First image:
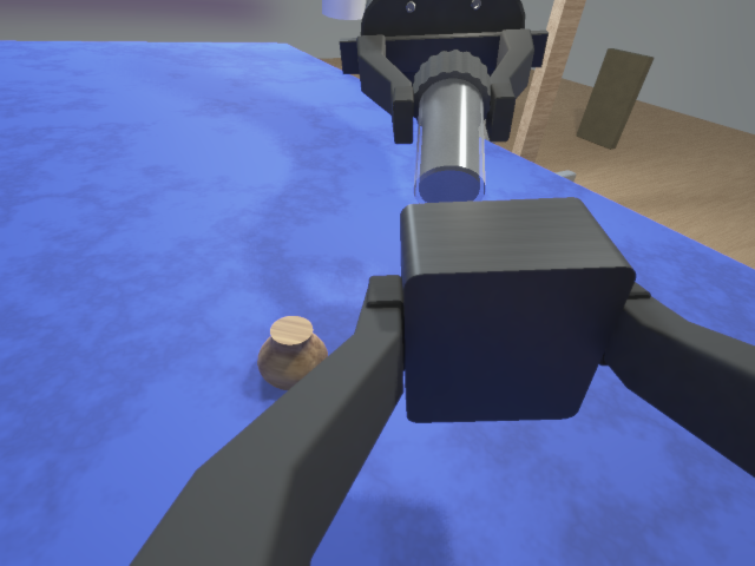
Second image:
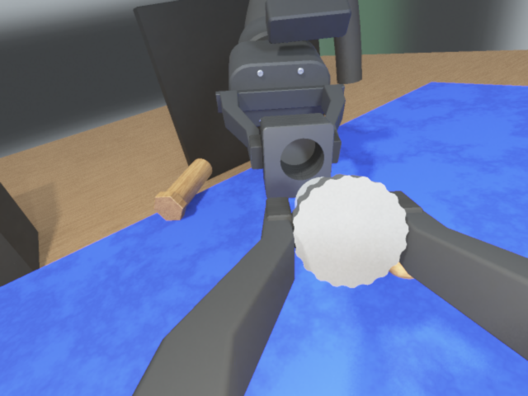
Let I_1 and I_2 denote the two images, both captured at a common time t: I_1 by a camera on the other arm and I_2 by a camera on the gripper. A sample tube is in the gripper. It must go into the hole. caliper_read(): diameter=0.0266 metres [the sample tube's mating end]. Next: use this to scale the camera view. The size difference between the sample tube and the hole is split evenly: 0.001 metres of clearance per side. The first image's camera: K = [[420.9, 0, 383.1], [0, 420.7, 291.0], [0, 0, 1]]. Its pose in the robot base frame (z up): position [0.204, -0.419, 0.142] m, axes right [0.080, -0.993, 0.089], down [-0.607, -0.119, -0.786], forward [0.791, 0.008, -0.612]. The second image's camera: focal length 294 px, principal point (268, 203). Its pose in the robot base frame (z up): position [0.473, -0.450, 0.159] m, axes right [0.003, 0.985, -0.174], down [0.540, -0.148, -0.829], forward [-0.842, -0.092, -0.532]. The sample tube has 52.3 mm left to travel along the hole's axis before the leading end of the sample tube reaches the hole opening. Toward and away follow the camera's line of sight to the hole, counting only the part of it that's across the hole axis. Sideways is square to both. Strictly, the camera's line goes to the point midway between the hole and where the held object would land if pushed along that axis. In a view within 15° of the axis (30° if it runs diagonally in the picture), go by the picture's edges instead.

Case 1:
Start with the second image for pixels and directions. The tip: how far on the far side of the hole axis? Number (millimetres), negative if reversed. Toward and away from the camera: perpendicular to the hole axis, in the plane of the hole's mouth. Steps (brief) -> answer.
The second image: tip at (321, 204), hole at (302, 160)
The first image: tip at (448, 193), hole at (473, 273)
Let g be the gap along the axis, d the offset away from the second image's camera, and s the offset to the right in the second image
s ≈ -1.0 mm
In the second image it looks 23.5 mm out along the axis: 0.41 g + 0.91 d + 0.01 s = 23.5
In the first image it looks 31.2 mm out along the axis: 0.63 g - 0.58 d + 0.51 s = 31.2
Solving: g = 52.4 mm, d = 2.2 mm
So: 2.2
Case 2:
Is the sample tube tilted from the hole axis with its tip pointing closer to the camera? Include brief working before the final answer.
Tip at (321, 204)
50 mm back along its center line: (342, 225)
If it were straight, that would be at (356, 276)
The difference has a component of 43.3 px closer to the camera
At about 2.26 px/mm, that's 43.3 / 2.26 = 19.2 mm
Its tail end leans asin(19.2 / 50) = 23° that way, so its tip points farther from the camera
So: no
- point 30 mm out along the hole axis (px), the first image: (458, 217)
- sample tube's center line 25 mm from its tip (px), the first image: (449, 144)
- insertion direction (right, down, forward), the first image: [0.00, 0.64, -0.77]
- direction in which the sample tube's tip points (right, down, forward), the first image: [-0.09, 0.88, -0.46]
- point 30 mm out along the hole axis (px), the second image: (312, 179)
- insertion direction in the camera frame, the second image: [-0.08, -0.49, 0.87]
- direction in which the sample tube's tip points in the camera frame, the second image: [0.05, -0.14, 0.99]
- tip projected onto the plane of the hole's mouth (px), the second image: (302, 163)
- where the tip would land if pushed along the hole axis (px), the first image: (471, 281)
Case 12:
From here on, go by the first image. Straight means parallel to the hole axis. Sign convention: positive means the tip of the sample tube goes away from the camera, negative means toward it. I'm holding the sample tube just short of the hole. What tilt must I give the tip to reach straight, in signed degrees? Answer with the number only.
-20
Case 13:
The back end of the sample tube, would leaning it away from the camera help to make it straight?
Yes
